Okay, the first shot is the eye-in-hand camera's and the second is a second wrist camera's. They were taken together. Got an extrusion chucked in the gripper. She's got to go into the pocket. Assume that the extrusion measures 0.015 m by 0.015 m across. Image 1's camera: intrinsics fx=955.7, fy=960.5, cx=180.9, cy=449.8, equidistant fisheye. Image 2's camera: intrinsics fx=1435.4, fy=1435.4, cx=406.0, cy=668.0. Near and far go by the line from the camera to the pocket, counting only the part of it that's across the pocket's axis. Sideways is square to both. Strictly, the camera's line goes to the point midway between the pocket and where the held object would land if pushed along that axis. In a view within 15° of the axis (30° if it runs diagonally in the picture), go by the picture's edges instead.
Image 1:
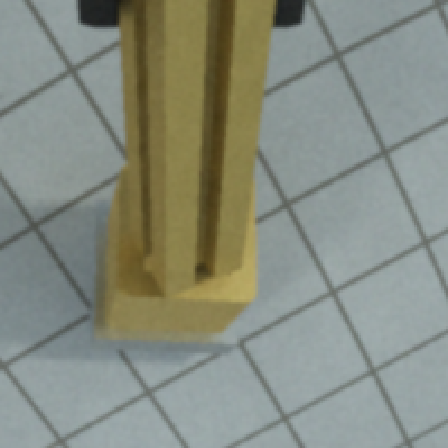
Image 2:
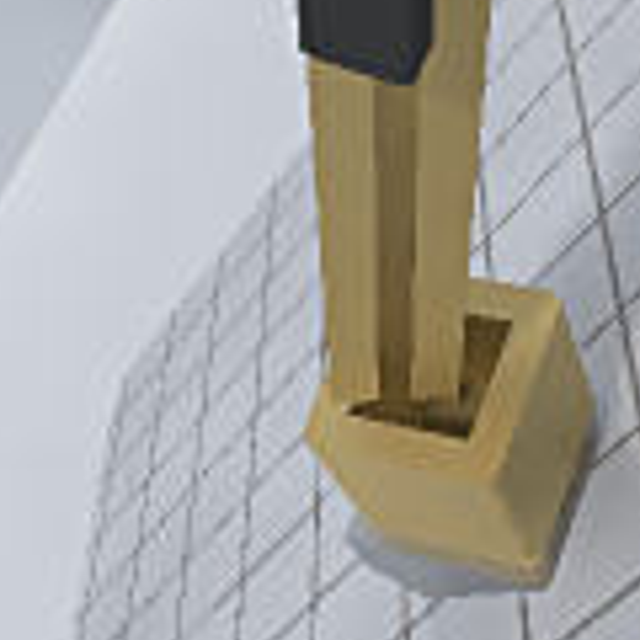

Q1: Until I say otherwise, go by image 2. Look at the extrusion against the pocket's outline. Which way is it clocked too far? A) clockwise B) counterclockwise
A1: B
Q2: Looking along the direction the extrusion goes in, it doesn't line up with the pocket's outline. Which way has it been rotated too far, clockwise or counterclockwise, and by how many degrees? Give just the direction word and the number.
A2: counterclockwise 25
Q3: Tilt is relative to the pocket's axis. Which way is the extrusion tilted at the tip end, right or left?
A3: Left
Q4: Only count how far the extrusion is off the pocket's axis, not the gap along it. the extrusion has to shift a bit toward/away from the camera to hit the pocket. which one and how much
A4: toward, 4 mm
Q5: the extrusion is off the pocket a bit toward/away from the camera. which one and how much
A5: away, 4 mm
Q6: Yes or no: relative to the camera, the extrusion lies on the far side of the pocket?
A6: Yes
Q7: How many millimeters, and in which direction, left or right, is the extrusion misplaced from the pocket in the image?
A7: 3 mm, left
